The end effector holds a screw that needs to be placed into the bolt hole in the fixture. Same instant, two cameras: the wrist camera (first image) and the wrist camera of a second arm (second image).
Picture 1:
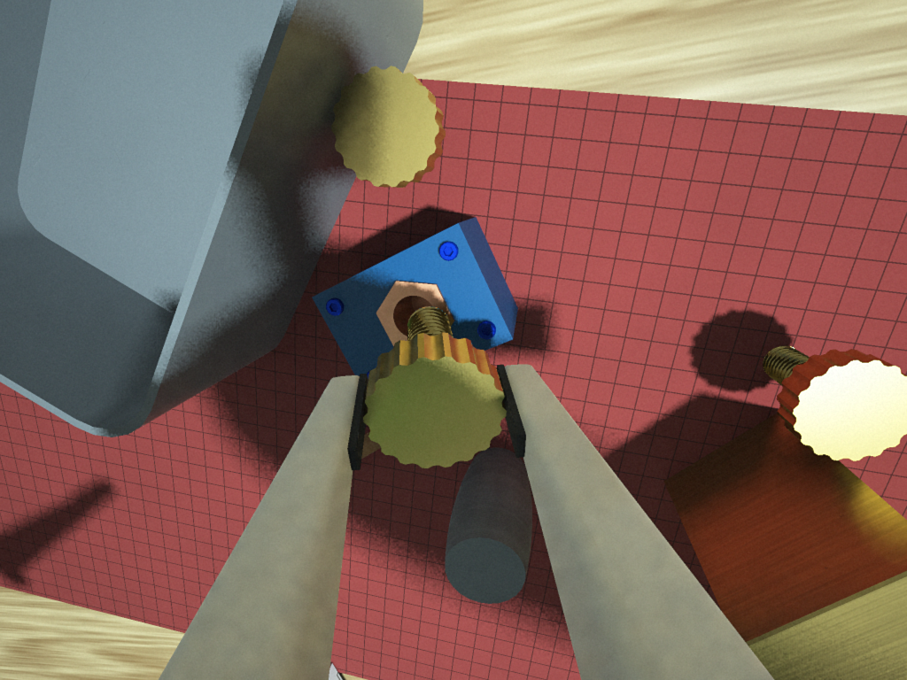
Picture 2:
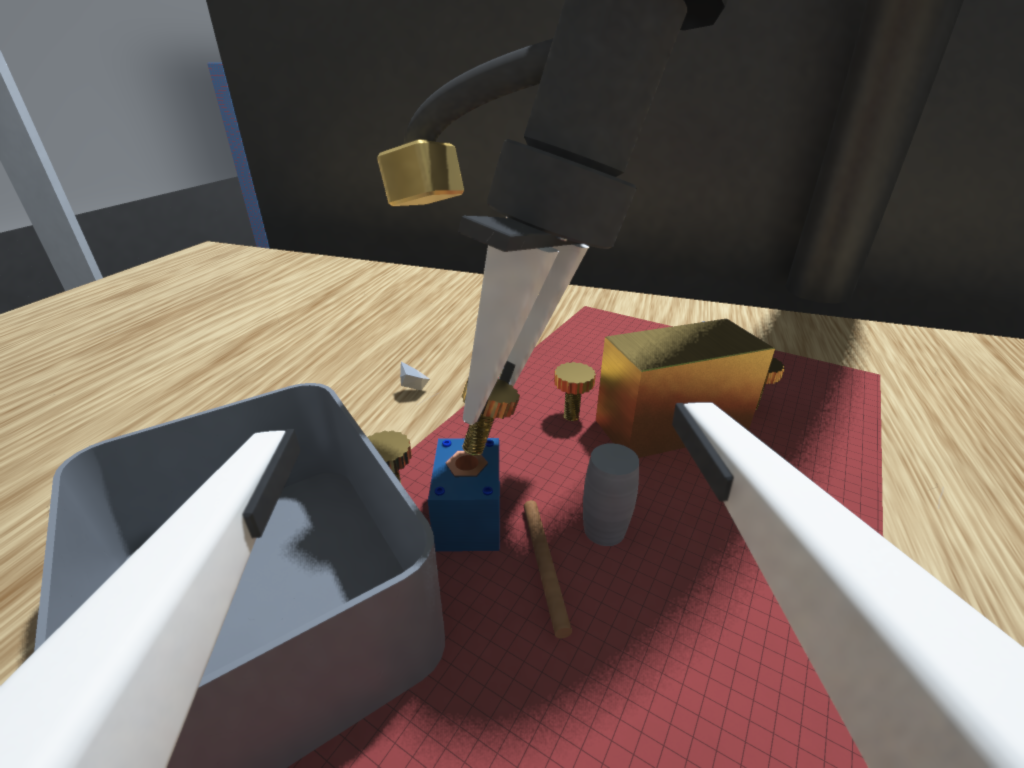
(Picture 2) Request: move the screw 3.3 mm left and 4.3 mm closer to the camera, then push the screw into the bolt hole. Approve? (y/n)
No. Tilt the screw's tail end 19° left and 5° closer to the camera, pivoting on its tip. Then make that move, and push it straight in.
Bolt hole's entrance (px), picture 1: (414, 317)
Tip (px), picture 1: (428, 324)
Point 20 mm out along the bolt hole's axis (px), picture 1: (394, 337)
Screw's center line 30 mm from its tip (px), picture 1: (433, 390)
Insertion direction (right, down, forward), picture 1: [0.17, -0.29, 0.94]
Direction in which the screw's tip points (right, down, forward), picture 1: [-0.08, -0.50, 0.86]
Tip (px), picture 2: (472, 449)
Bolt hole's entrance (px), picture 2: (466, 462)
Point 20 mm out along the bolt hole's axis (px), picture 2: (465, 433)
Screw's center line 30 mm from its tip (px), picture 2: (488, 402)
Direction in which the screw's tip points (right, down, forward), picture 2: [-0.31, 0.86, 0.40]
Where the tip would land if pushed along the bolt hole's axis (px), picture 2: (472, 457)
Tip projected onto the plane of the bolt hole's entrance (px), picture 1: (433, 320)
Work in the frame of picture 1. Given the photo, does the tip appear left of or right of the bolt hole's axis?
Right
